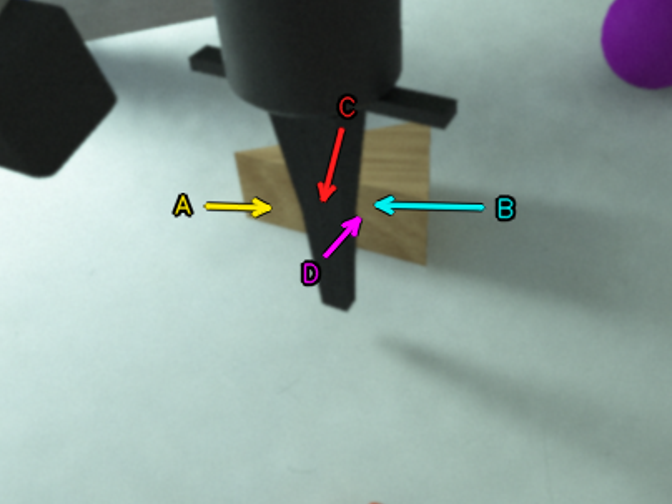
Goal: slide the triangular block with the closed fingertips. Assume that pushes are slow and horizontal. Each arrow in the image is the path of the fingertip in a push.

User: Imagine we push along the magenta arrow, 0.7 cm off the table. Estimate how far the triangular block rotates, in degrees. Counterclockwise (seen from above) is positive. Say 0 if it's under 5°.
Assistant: 0
